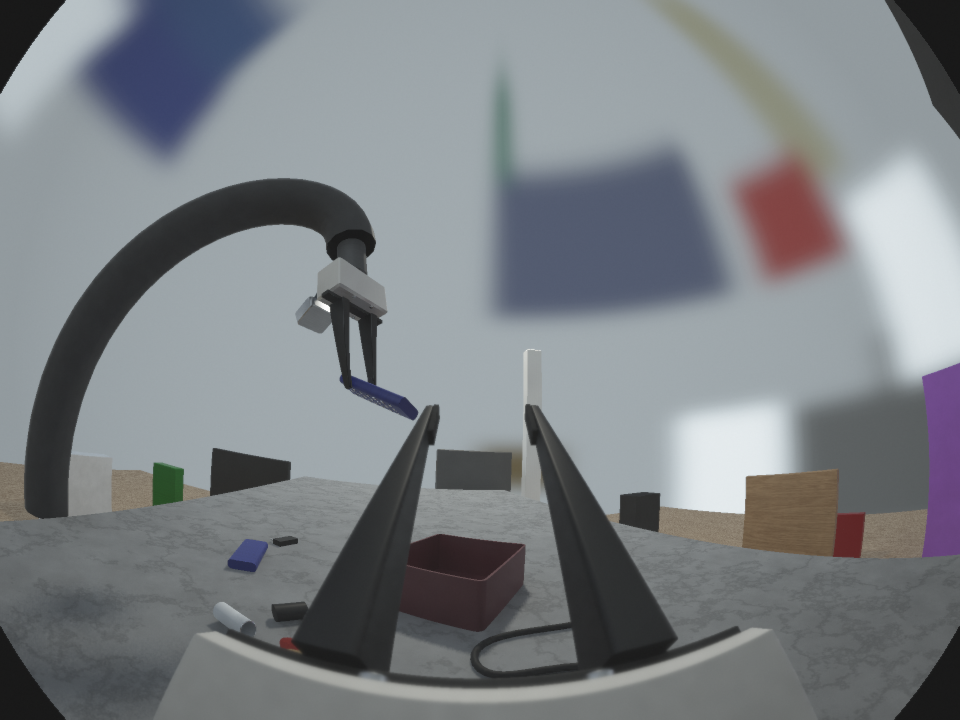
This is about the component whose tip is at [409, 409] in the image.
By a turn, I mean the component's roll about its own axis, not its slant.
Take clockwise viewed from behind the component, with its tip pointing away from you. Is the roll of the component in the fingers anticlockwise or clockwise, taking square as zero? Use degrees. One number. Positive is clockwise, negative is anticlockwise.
-20
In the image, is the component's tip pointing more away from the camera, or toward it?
Toward
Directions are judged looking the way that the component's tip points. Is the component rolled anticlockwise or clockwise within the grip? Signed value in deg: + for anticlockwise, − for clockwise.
20
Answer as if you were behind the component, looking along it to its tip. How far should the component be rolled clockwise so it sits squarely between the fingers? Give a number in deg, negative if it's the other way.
20
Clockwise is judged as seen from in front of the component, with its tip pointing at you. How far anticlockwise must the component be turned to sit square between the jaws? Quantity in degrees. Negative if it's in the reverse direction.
20
